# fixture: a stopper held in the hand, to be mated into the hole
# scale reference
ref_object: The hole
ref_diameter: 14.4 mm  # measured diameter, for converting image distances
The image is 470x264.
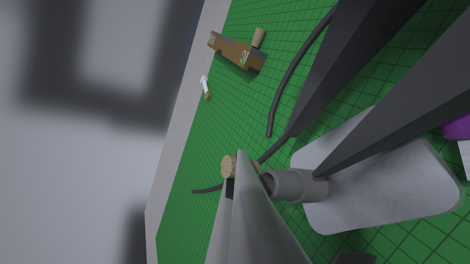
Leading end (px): (254, 168)
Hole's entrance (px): (266, 184)
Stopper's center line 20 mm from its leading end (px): (229, 166)
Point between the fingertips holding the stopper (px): (235, 164)
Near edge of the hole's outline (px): (274, 185)
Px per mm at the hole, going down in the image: 1.7
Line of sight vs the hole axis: 48°
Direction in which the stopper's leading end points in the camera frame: [0.85, 0.15, 0.51]
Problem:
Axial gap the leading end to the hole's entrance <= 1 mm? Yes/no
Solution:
Yes
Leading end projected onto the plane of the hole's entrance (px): (255, 168)
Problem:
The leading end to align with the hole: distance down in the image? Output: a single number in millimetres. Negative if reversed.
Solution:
+9.7
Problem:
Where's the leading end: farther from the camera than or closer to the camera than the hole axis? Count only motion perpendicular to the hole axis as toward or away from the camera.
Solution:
Farther
